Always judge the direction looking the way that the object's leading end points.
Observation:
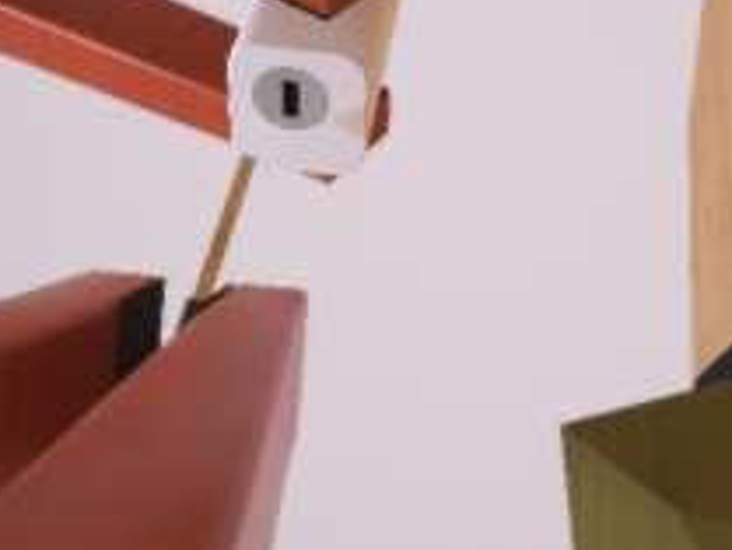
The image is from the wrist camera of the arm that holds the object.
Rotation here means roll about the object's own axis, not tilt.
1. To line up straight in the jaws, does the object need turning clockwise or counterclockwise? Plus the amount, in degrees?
18° counterclockwise

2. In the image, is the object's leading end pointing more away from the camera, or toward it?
Away

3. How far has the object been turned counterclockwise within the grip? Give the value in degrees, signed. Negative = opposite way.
-18
